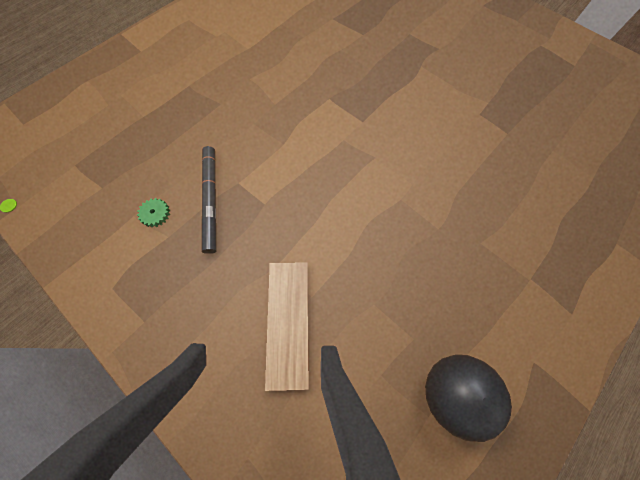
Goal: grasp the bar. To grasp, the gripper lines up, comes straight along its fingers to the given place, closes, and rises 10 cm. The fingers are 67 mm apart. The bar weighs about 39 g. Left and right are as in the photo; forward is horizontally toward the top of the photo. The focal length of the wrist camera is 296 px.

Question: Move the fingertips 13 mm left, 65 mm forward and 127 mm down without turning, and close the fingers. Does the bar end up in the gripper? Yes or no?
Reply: No
